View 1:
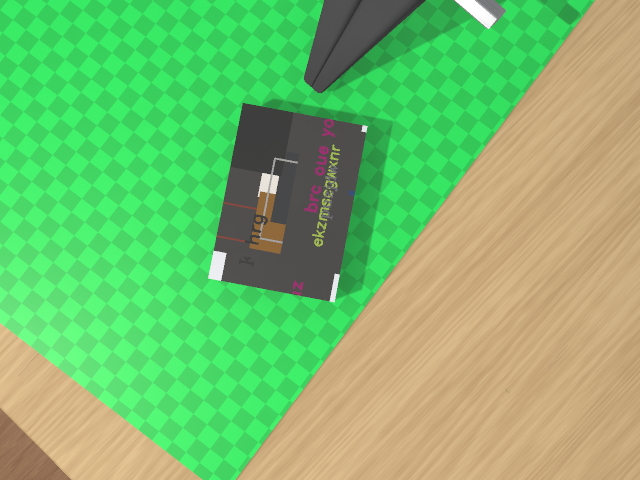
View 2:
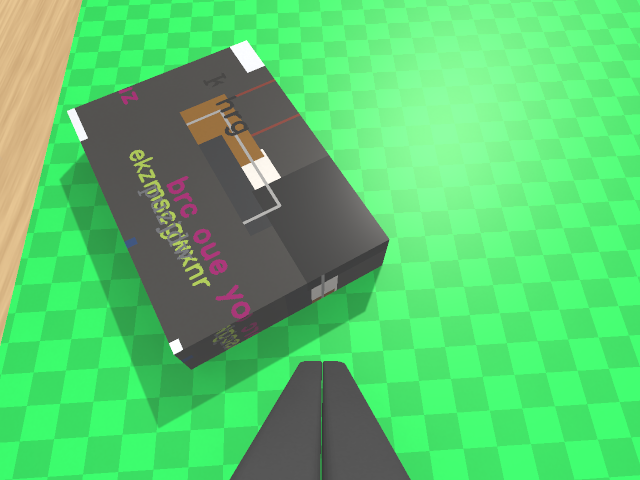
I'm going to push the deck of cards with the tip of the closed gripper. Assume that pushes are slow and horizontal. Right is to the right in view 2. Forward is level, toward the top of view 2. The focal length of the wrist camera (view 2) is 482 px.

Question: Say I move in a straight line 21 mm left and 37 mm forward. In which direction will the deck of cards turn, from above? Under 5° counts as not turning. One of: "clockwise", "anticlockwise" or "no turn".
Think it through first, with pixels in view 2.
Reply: The push goes from (322, 366) to (252, 243).
In view 2, it goes mostly up.
The center of mass is at (222, 187). Projected to the push's height, it's at (223, 192).
The push's line passes through the center of mass.
Pushing up, through the center of mass, slides it with almost no turn.
Answer: no turn
